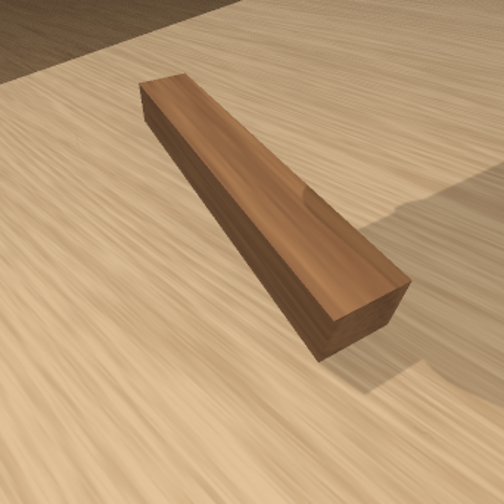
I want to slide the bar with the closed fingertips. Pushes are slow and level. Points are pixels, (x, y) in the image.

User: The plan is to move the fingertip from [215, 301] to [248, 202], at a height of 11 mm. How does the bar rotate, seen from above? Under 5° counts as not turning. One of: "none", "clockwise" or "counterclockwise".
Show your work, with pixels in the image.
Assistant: In the image, it goes mostly up.
The center of mass is at [230, 172]. Projected to the push's height, it's at [230, 177].
The push's line passes right of the center of mass.
Pushing up, right of the center of mass, turns it counterclockwise.
Answer: counterclockwise
